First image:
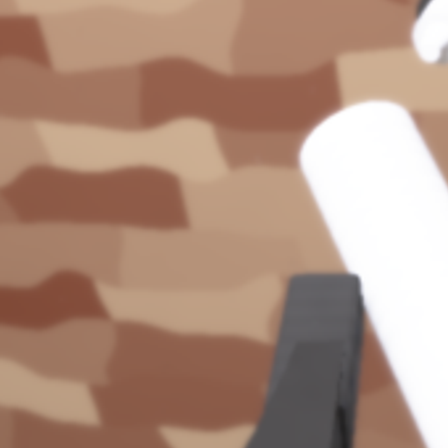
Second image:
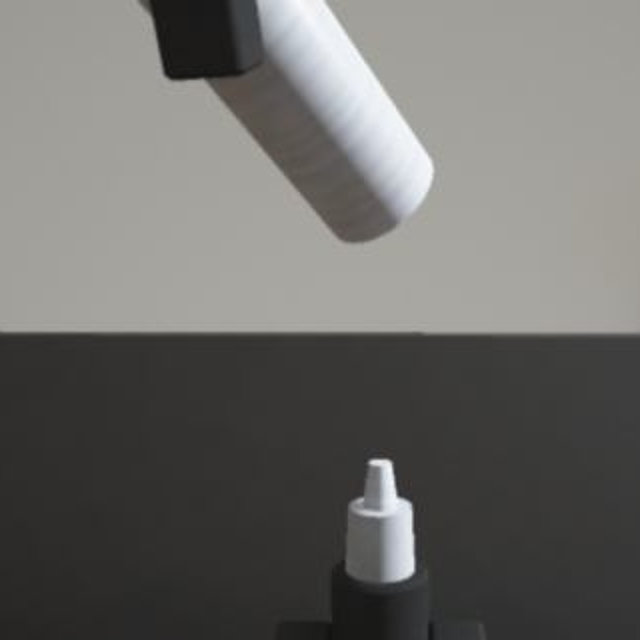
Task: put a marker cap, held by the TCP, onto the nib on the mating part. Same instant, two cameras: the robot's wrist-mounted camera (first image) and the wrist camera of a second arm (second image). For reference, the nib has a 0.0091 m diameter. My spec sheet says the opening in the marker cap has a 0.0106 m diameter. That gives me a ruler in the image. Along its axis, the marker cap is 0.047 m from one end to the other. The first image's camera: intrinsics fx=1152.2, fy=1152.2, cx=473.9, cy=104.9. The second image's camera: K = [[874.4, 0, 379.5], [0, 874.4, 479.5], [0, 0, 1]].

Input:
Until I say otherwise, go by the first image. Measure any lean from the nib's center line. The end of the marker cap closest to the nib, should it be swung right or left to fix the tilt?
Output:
It should be swung right.

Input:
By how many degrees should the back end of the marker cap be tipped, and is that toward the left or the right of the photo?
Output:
37°, toward the left.

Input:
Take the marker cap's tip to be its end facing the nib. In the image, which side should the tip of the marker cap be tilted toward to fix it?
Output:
Right

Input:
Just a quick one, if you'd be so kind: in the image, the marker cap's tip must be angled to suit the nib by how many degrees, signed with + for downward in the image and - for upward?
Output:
+27°

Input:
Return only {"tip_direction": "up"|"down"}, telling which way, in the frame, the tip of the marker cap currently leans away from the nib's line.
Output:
{"tip_direction": "up"}

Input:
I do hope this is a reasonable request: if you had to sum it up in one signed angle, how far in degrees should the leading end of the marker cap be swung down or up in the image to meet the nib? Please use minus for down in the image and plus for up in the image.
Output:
-27°
